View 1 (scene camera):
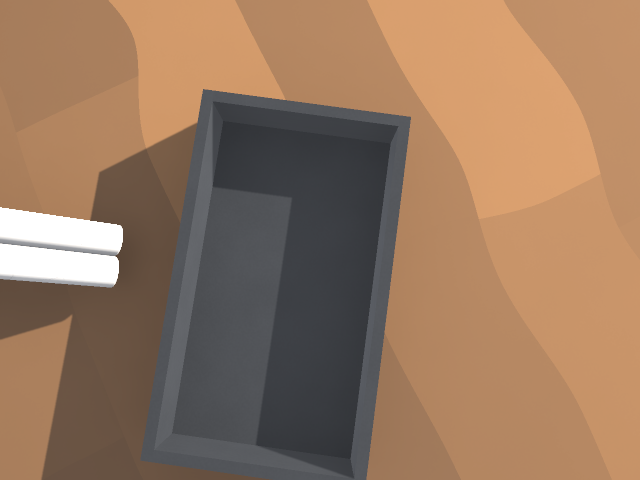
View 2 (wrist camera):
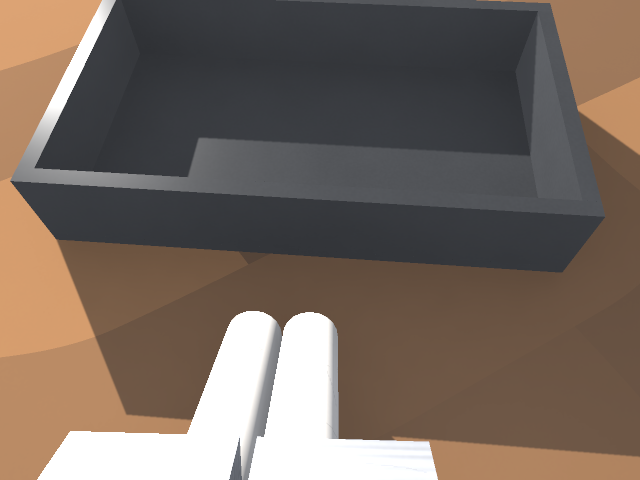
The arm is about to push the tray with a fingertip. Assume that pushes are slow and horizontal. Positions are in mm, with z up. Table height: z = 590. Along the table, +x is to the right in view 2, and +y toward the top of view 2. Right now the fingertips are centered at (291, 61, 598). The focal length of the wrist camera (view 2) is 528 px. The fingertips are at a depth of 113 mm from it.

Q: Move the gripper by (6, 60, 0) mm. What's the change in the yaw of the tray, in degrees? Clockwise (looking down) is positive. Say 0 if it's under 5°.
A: 0

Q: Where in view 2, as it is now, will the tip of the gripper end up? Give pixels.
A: (313, 138)

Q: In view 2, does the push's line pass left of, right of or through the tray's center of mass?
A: Through it
